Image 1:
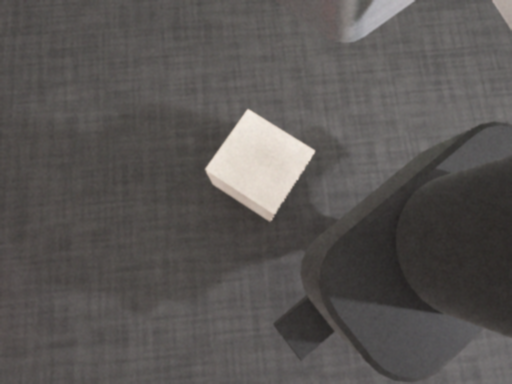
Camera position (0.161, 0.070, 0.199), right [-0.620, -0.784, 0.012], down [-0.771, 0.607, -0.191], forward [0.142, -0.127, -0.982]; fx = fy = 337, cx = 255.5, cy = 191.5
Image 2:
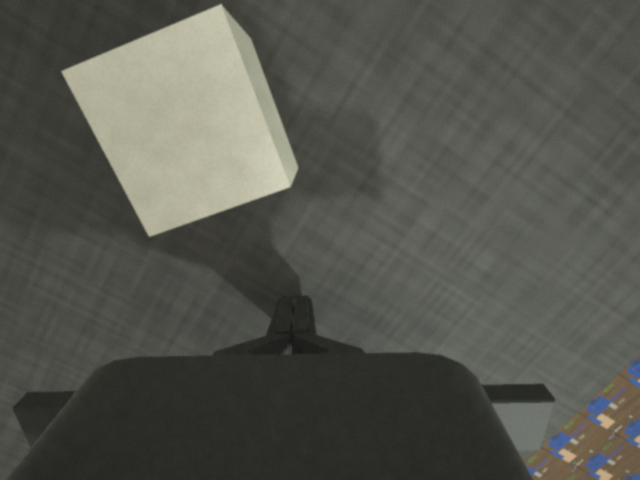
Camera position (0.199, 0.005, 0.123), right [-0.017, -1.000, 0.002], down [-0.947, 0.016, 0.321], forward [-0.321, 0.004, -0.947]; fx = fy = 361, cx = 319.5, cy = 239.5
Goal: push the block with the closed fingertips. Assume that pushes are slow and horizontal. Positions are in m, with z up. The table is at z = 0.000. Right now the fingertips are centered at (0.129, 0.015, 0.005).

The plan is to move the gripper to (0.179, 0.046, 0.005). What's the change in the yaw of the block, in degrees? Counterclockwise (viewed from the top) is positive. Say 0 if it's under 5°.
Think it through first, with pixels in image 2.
The push goes from (296, 317) to (194, 183).
In image 2, it goes mostly up.
The center of mass is at (204, 129). Projected to the push's height, it's at (216, 128).
The push's line passes left of the center of mass.
Pushing up, left of the center of mass, turns it clockwise.
Answer: -26
